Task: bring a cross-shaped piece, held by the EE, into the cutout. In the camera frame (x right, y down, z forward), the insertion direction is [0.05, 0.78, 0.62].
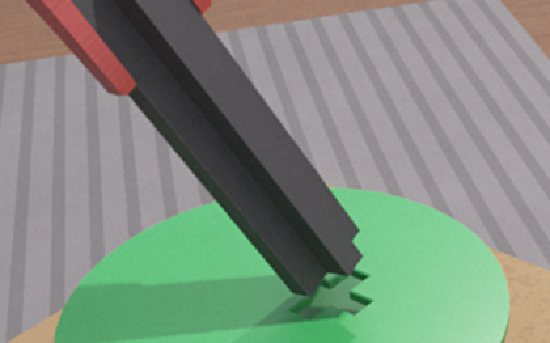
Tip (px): (326, 261)
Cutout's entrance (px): (329, 292)
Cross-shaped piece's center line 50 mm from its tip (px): (219, 124)
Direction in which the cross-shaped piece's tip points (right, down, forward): [0.48, 0.64, 0.61]
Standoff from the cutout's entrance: 11.3 mm
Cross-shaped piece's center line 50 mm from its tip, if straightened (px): (305, 94)
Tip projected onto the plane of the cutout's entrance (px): (331, 295)
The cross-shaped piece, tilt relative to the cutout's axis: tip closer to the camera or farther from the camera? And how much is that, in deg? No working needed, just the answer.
Farther, 1°
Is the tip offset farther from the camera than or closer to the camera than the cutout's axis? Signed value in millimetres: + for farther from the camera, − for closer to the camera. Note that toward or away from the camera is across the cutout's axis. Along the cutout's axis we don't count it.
-1.4
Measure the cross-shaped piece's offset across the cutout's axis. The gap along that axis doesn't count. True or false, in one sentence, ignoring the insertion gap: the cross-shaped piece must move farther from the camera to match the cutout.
True, it must move farther from the camera.
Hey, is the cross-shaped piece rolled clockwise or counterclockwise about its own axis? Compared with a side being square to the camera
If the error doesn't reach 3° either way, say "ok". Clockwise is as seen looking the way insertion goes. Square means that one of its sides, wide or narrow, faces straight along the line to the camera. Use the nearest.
Counterclockwise
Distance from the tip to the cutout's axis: 1.5 mm
